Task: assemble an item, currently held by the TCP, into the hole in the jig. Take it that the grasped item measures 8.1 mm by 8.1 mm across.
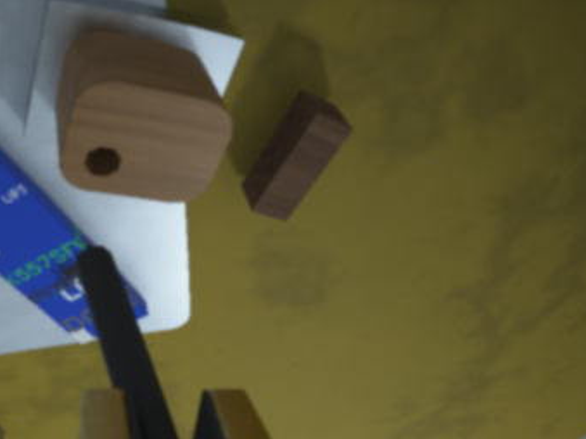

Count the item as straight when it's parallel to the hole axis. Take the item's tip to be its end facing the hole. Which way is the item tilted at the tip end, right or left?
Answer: Left
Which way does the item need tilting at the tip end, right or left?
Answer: Right
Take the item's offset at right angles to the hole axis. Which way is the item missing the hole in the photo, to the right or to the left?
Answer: It's missing it to the left.
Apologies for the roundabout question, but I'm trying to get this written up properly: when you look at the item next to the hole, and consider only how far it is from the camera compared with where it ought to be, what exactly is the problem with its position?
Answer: It's too far from the camera
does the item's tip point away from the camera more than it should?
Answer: yes
